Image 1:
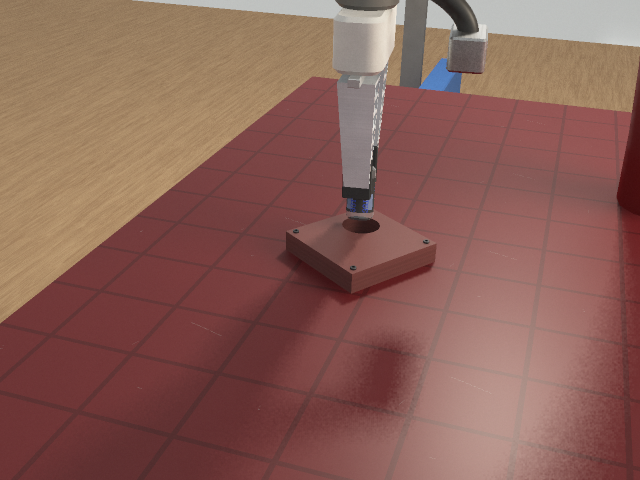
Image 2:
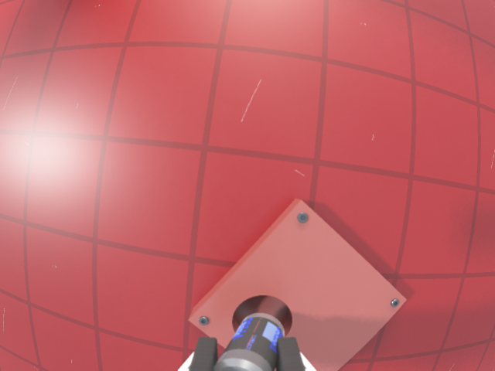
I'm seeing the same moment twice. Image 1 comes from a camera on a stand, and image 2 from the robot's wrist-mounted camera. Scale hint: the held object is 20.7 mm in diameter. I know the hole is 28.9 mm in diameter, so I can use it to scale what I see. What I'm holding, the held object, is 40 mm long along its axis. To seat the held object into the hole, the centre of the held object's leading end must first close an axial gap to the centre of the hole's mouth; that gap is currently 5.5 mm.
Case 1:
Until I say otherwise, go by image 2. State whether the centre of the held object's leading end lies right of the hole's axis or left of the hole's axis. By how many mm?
0.2 mm left

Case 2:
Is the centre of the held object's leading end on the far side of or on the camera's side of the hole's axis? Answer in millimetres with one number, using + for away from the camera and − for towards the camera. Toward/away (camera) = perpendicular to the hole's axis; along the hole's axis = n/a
1.6

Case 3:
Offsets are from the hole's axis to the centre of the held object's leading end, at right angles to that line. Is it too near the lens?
No

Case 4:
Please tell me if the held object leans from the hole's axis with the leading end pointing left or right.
Right

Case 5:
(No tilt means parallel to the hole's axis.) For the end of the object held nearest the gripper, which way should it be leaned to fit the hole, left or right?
right
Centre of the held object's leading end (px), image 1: (359, 218)
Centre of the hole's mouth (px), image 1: (361, 224)
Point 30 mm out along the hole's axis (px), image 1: (362, 188)
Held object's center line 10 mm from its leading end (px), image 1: (360, 205)
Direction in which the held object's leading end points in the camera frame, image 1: [-0.05, 0.98, 0.22]
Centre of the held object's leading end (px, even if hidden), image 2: (262, 330)
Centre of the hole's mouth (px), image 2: (262, 322)
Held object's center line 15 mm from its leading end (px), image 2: (255, 347)
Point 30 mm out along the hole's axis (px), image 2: (266, 356)
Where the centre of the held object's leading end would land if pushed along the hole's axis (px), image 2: (262, 324)
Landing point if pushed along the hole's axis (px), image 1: (358, 224)
